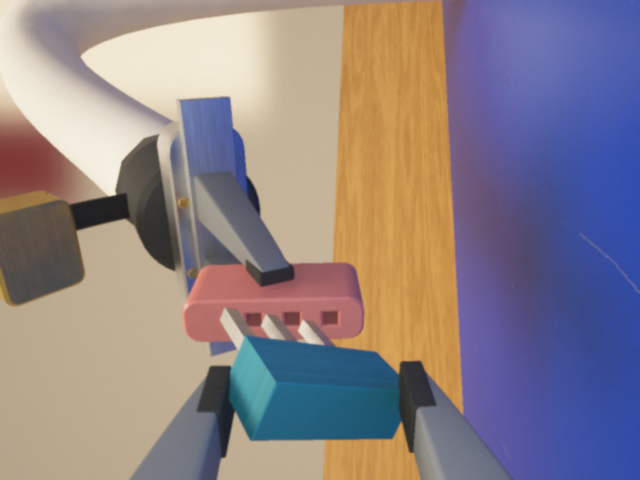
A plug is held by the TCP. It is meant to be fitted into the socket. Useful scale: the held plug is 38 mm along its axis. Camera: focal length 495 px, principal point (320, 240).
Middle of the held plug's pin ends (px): (269, 320)
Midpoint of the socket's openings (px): (292, 320)
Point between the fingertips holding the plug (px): (316, 384)
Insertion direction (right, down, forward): [-0.02, -0.38, 0.92]
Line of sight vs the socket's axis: 32°
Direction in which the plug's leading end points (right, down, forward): [-0.47, -0.37, 0.80]
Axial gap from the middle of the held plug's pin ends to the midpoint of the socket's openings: 19.6 mm
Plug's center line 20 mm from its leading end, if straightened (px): (262, 367)
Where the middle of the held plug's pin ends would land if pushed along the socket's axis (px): (274, 286)
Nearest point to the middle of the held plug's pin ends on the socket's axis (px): (290, 358)
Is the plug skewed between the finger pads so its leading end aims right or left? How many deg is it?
27° left
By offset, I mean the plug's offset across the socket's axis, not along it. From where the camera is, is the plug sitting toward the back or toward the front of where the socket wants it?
front
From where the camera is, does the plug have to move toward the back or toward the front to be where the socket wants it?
back
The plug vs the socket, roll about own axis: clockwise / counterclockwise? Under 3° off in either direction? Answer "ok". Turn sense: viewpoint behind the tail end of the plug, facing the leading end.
Clockwise
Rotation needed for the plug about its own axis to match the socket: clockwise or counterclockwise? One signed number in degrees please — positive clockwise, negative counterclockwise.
-26
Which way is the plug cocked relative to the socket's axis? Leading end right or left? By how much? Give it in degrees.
27° left
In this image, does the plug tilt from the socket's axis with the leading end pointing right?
No
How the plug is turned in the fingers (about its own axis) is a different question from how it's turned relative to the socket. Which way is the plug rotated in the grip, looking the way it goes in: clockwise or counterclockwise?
clockwise
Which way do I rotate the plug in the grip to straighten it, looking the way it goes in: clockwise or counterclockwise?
counterclockwise
